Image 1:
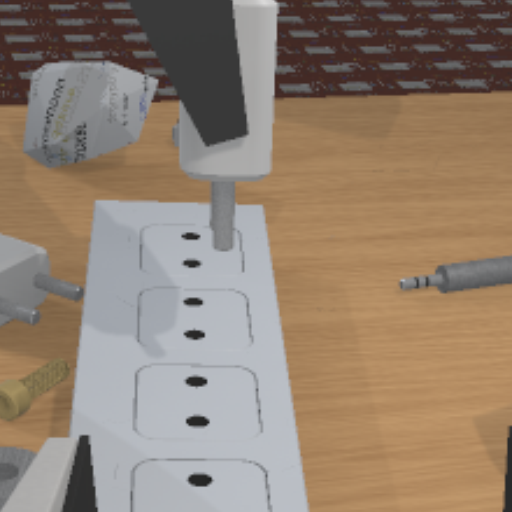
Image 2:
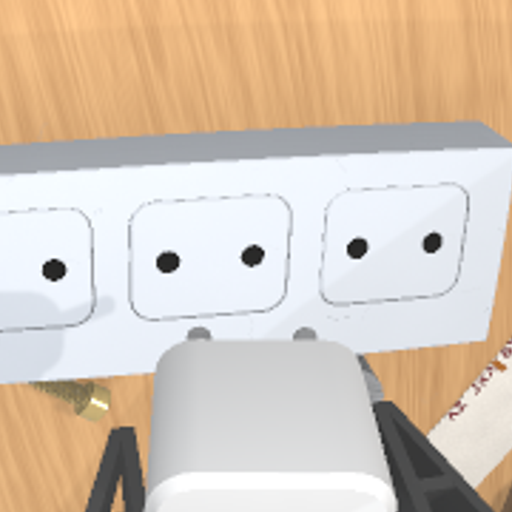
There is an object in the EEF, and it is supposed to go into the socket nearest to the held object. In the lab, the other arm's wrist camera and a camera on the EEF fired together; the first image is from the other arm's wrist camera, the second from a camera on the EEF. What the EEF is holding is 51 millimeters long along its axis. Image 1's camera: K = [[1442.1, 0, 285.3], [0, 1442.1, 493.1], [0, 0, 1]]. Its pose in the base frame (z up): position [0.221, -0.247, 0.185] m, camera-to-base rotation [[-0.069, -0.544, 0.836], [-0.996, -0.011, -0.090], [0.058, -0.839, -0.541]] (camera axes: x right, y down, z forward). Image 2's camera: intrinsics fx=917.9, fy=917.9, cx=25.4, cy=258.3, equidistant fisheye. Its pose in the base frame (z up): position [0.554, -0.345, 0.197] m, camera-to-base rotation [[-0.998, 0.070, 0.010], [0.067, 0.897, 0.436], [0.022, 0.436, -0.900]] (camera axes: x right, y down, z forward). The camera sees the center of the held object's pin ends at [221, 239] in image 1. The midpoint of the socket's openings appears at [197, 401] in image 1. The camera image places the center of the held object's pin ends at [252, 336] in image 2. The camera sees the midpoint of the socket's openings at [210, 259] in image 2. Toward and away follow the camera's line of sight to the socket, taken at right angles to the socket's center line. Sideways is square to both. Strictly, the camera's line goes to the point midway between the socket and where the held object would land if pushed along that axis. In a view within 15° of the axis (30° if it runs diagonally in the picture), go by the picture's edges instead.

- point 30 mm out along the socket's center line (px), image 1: [200, 282]
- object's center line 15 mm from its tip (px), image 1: [223, 169]
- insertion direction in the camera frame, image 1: [-0.06, 0.84, 0.54]
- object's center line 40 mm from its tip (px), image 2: [266, 480]
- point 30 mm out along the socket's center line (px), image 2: [242, 328]
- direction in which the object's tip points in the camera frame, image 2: [0.16, -0.44, 0.88]
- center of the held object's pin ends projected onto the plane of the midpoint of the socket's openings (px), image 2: [207, 241]
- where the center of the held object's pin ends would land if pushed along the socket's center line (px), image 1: [215, 399]
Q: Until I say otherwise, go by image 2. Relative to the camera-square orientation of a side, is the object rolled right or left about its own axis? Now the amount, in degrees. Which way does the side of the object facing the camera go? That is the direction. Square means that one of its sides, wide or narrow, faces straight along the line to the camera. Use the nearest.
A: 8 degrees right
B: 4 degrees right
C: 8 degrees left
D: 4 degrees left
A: A
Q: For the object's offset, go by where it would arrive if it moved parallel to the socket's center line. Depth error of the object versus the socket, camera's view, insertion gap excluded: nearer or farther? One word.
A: nearer
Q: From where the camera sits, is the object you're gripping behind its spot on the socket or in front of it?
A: In front
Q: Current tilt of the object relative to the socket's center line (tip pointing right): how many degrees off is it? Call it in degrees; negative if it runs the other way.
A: 9
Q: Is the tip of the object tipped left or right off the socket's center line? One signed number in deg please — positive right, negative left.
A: 9
